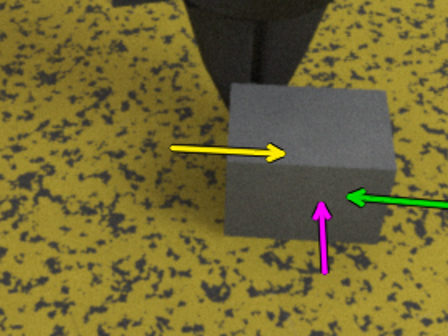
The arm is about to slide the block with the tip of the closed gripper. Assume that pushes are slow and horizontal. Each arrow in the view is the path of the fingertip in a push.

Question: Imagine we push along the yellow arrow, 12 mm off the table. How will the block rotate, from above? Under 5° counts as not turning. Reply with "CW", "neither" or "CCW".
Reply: CW
